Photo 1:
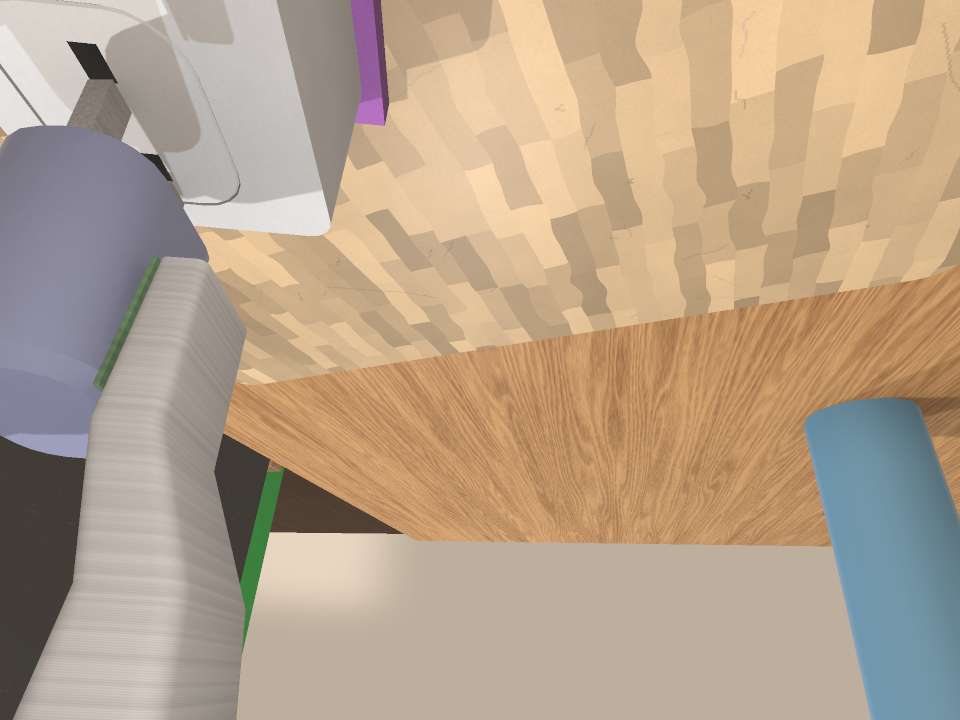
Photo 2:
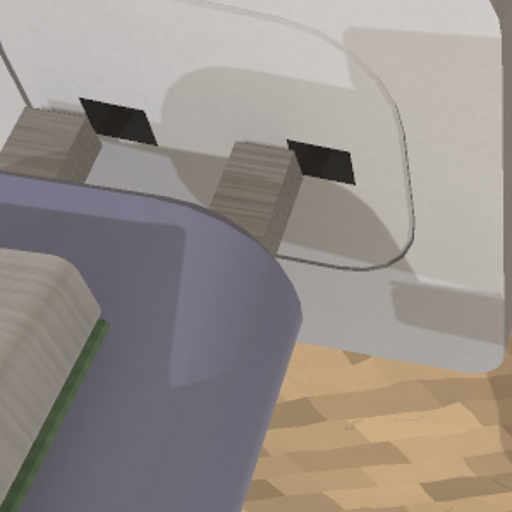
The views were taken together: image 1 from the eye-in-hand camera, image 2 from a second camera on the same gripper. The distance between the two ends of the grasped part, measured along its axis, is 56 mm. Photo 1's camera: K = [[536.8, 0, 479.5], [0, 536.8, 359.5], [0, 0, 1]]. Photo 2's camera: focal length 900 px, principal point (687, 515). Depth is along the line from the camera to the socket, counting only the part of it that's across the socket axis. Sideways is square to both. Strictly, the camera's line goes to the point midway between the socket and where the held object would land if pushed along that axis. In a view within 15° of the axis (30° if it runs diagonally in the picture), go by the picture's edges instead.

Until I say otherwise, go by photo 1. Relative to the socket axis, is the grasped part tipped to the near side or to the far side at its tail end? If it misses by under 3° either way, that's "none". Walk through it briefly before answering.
Leading end at (142, 147)
50 mm back along its center line: (61, 380)
If it were straight, that would be at (26, 383)
The difference has a component of 10.7 px to the near side
At about 2.25 px/mm, that's 10.7 / 2.25 = 4.8 mm
Its tail end leans asin(4.8 / 50) = 6° that way, so its leading end points to the far side
Final answer: Near side
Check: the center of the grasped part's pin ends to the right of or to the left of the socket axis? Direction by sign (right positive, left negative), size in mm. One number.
3.9
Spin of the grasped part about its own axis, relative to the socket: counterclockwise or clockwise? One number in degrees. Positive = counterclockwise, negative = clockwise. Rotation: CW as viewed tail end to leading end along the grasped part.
1
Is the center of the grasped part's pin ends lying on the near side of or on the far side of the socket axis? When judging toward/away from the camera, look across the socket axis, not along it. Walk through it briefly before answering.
Photo 1: leading end at (142, 147), socket at (126, 120)
Photo 2: leading end at (169, 139), socket at (221, 142)
Let g be the gap along the axis, d the offset away from photo 1's camera, and s the offset to the right in photo 1
s ≈ 3.9 mm
In photo 1 it looks 3.0 mm out along the axis: 0.76 g + 0.65 d - 0.01 s = 3.0
In photo 2 it looks -4.3 mm across the axis (right is positive): -0.99 d - 0.12 s = -4.3
Solving: g = 0.7 mm, d = 3.9 mm
Final answer: Far side
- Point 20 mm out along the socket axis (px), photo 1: (83, 201)
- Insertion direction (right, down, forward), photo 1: [0.05, -0.88, 0.47]
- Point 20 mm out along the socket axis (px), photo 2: (149, 269)
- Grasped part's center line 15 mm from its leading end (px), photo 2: (123, 245)
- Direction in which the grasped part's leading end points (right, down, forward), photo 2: [0.09, -0.91, 0.41]
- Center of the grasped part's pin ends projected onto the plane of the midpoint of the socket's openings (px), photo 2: (172, 136)
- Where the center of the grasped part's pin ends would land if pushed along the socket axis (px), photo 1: (143, 145)
